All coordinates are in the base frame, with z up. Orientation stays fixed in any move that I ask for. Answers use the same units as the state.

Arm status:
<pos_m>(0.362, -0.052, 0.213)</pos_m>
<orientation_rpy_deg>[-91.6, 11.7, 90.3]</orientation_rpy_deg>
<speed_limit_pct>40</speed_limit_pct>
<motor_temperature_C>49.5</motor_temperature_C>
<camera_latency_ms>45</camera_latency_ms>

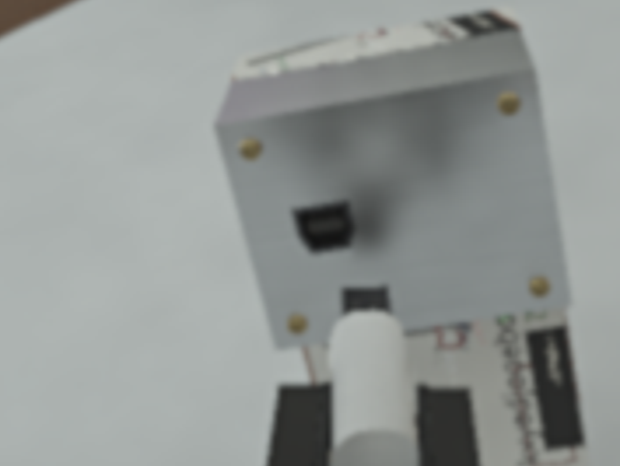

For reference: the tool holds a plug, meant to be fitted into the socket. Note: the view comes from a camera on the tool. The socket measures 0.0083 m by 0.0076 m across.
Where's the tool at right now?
(0.362, -0.052, 0.213)
